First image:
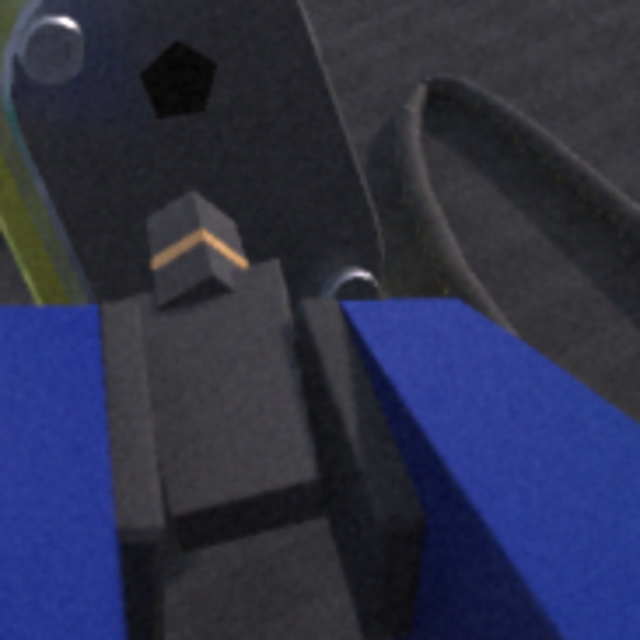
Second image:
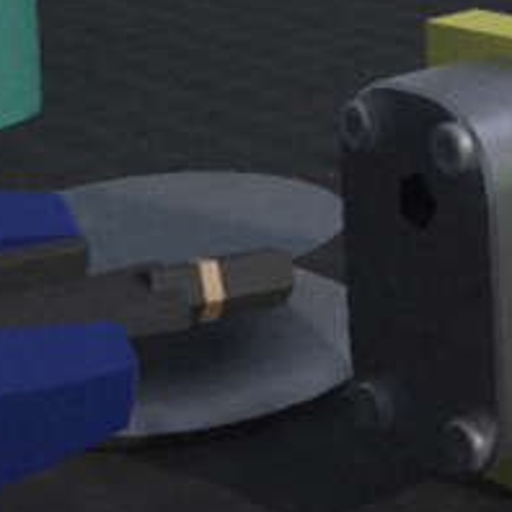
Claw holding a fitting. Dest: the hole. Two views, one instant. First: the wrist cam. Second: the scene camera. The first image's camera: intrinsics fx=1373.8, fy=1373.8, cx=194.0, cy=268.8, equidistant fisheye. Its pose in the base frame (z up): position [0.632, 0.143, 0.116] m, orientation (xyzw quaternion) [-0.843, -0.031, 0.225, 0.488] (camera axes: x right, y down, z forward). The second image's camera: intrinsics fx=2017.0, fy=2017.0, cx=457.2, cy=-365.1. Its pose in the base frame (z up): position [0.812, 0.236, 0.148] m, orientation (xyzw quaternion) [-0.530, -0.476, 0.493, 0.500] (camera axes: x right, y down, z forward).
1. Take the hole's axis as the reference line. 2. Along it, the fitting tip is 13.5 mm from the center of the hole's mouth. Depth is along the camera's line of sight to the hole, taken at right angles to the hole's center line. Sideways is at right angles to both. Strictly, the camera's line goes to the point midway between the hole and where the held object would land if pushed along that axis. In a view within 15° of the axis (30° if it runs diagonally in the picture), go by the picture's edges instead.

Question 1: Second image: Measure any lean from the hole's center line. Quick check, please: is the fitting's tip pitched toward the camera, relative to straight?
Yes

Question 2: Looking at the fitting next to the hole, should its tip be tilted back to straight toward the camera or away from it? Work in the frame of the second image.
Its tip should be tilted back away from the camera.

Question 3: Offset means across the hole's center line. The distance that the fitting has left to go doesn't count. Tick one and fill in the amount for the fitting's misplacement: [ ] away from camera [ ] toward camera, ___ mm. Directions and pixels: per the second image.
Away from camera, 8.5 mm

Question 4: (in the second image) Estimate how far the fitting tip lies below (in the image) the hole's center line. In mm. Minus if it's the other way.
3.3

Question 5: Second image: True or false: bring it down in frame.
False

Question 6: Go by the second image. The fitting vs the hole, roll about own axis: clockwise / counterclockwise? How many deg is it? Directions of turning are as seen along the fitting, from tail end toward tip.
clockwise, 6.6 degrees

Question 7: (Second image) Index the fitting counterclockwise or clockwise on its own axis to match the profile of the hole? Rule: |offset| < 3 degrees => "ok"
counterclockwise
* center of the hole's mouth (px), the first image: [179, 81]
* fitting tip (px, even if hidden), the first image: [188, 227]
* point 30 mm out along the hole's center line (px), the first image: [334, 171]
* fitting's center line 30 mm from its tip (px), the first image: [233, 437]
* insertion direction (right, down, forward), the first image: [-0.33, -0.31, 0.89]
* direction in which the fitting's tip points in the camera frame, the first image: [-0.09, -0.41, 0.91]
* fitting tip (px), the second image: [285, 272]
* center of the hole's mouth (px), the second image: [416, 200]
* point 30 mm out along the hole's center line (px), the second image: [192, 268]
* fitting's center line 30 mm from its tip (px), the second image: [15, 323]
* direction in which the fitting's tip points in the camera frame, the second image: [0.90, -0.04, 0.44]
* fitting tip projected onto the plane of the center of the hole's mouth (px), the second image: [381, 242]
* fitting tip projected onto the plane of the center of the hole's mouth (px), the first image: [134, 181]
